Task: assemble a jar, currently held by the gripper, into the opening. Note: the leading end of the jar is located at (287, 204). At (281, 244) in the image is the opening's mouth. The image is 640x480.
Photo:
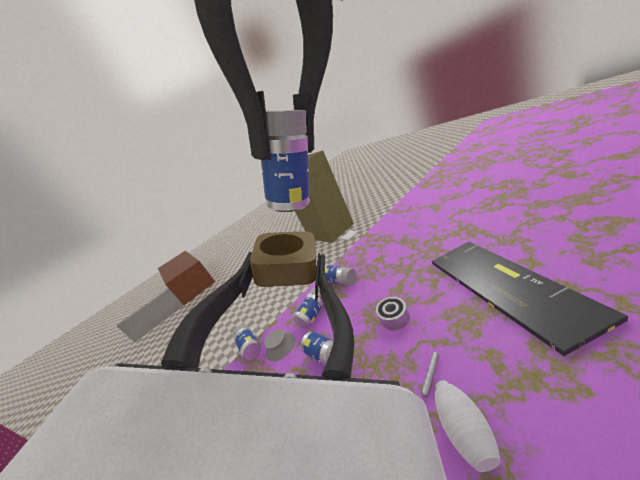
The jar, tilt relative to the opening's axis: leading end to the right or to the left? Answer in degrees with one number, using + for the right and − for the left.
0
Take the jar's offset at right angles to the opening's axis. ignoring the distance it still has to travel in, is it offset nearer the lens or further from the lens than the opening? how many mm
further from the lens, 4.8 mm
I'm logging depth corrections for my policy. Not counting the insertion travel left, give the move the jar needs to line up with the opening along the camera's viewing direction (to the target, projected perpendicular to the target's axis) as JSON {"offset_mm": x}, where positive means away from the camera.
{"offset_mm": -4.8}
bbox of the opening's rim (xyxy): [259, 234, 303, 255]
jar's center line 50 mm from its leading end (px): (282, 124)
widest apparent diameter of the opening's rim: 44 px
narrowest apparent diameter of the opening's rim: 21 px
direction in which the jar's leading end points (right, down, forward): [0.01, 0.89, 0.46]
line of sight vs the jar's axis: 69°
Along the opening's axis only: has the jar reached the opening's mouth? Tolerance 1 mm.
no
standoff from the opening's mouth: 27.1 mm
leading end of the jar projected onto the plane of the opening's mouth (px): (290, 240)
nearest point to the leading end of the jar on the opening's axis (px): (278, 208)
